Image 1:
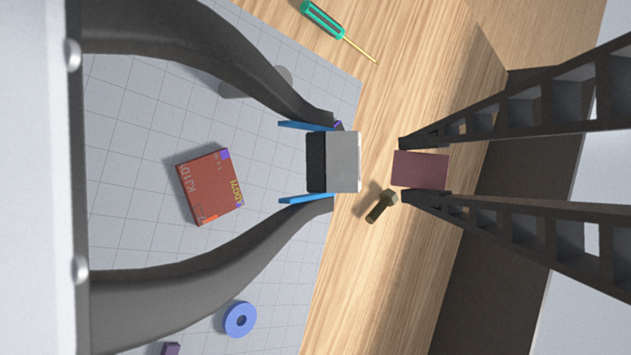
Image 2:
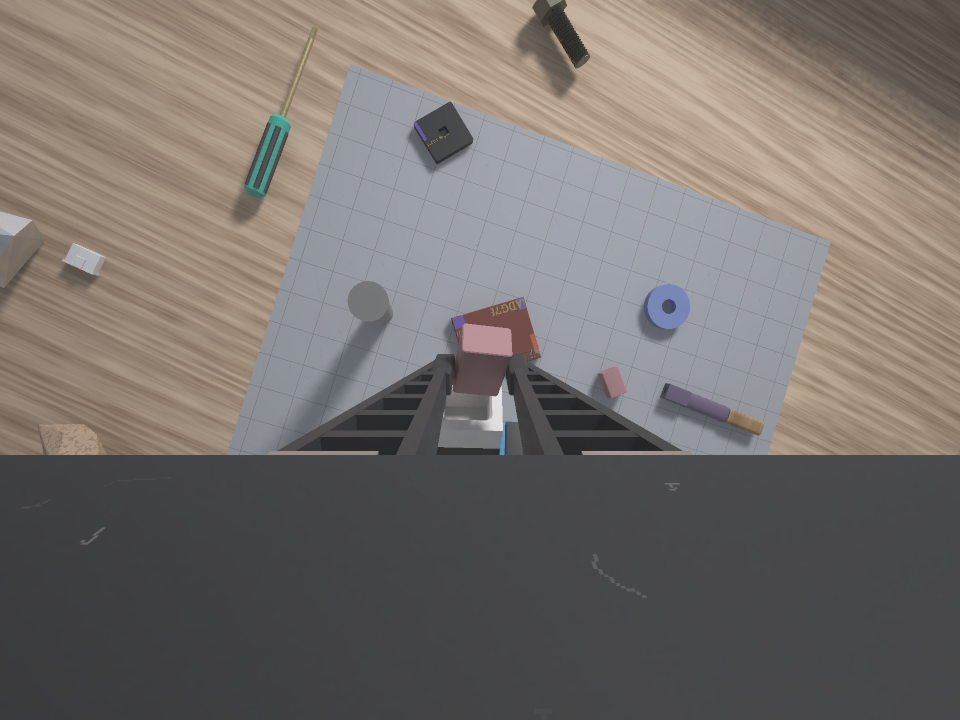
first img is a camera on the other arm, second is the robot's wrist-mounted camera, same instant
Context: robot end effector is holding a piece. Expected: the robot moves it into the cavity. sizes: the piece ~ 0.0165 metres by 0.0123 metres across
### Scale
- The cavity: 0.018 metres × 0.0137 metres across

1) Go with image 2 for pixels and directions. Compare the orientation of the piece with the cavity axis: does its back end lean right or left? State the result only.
right
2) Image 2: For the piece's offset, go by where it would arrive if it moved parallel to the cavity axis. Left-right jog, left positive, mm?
2.9 mm
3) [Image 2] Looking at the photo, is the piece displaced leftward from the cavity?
No
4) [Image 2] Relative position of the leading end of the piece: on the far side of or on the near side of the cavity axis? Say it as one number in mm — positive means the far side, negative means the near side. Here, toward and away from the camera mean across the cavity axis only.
0.1
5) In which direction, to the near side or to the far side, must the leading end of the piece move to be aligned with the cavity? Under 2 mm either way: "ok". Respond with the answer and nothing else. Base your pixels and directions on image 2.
ok
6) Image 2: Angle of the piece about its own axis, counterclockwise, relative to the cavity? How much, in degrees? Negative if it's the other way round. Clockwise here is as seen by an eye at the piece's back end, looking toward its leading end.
0
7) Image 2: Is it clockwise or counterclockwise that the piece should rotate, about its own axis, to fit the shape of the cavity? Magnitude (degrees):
0 degrees
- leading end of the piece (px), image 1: [392, 167]
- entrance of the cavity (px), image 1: [359, 161]
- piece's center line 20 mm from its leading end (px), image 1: [436, 172]
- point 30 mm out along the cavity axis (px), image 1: [424, 160]
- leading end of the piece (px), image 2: [475, 381]
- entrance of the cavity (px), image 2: [466, 403]
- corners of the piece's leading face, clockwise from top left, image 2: [453, 365], [497, 369], [498, 397], [452, 392]
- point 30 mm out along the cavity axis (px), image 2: [469, 356]
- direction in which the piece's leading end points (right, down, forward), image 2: [-0.17, 0.60, 0.78]
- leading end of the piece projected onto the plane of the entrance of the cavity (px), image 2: [473, 403]
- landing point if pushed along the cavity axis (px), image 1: [359, 167]
